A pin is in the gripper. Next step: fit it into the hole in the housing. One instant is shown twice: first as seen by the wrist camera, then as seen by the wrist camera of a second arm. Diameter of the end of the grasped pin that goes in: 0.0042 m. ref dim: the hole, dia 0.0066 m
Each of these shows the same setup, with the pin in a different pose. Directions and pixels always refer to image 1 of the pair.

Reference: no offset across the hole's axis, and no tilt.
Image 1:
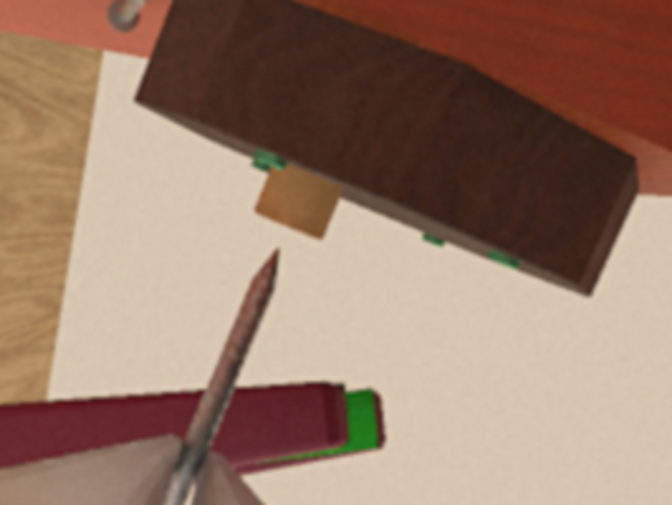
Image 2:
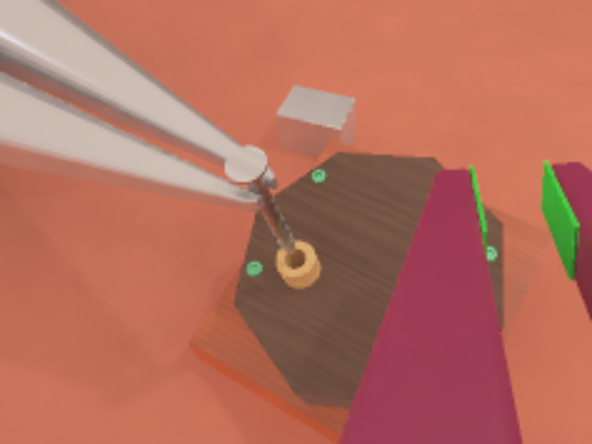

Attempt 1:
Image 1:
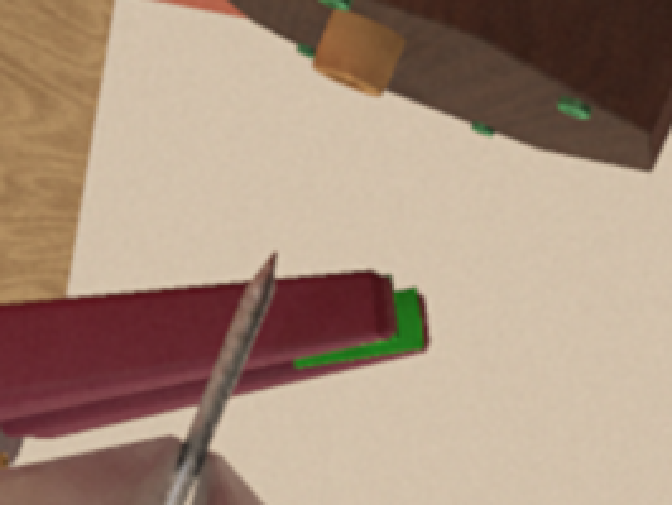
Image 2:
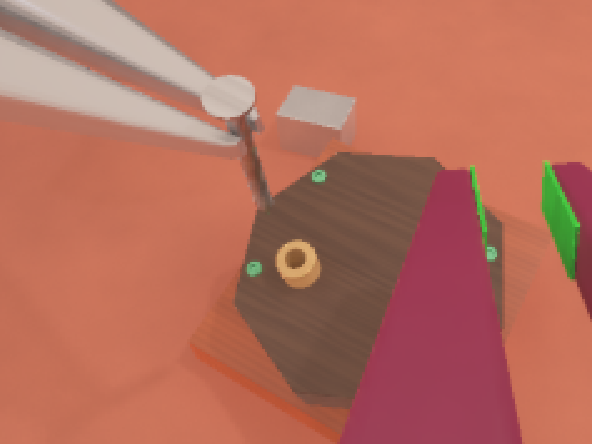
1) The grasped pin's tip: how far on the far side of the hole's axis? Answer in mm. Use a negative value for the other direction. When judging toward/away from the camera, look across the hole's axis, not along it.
-1.4

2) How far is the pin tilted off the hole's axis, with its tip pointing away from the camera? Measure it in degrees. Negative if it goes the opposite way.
-7
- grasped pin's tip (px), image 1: [275, 251]
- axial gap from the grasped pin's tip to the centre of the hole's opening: 28.3 mm

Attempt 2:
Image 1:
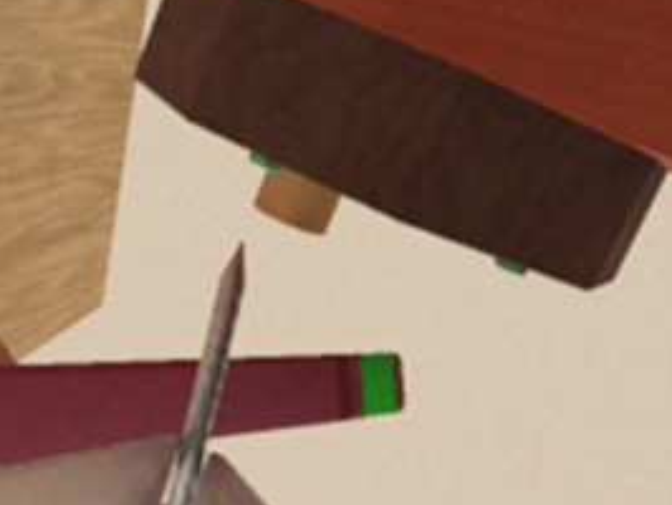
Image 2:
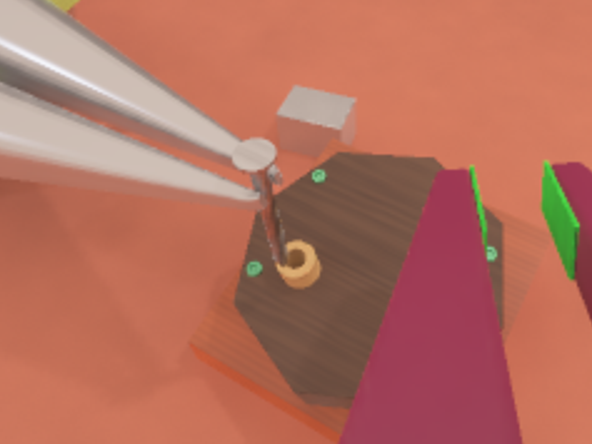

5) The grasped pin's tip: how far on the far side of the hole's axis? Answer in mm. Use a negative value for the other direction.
1.0

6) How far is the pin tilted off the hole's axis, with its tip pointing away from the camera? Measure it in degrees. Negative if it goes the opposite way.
-1
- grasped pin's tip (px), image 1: [242, 241]
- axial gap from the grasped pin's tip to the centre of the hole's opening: 6.0 mm

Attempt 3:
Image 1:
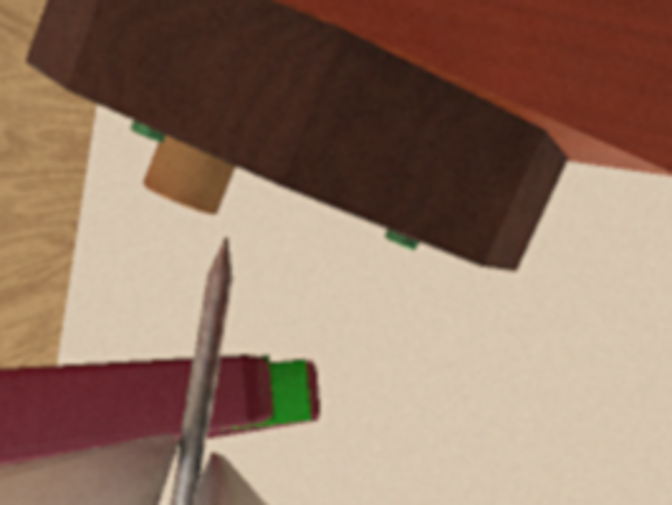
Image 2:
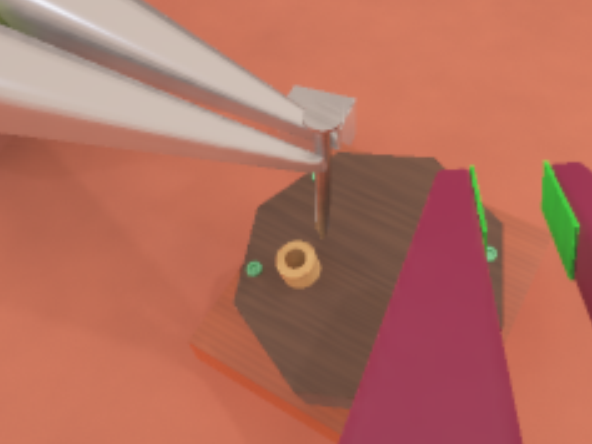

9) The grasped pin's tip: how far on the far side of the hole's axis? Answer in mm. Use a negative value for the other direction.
4.7

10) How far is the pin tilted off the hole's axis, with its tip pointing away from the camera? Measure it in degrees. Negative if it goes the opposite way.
-2
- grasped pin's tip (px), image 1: [226, 237]
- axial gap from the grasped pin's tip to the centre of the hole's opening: 2.9 mm
